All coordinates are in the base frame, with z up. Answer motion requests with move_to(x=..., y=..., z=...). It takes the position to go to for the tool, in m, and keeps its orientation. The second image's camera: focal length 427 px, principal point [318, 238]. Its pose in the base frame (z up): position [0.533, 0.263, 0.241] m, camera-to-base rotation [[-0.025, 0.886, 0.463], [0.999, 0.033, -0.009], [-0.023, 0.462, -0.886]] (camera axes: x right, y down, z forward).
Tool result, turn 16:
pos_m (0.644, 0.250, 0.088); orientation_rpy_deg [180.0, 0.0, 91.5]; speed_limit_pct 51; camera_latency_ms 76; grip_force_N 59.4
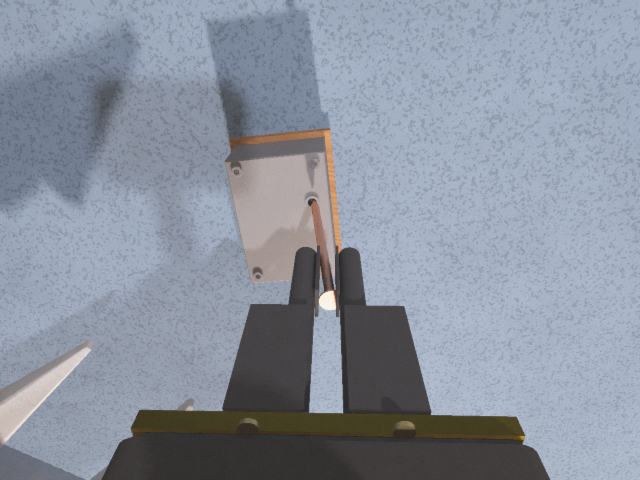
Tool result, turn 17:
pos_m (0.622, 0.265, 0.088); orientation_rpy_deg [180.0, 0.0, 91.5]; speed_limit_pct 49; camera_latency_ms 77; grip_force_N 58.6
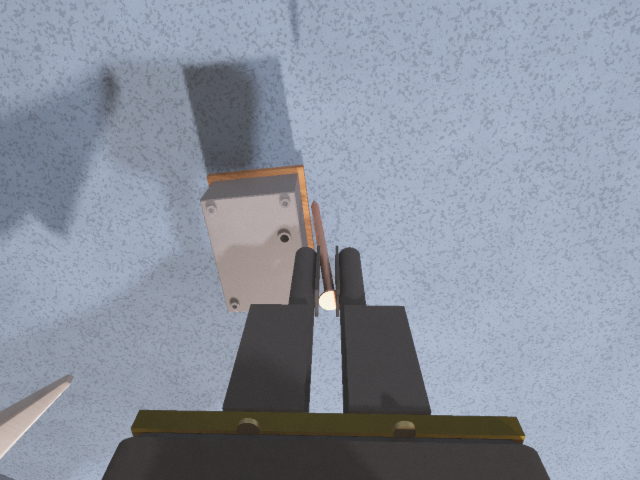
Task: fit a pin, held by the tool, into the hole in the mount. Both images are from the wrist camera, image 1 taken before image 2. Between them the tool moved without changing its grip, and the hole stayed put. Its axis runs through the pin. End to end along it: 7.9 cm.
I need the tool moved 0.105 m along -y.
move_to(x=0.622, y=0.160, z=0.088)

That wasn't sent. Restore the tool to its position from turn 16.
move_to(x=0.644, y=0.250, z=0.088)
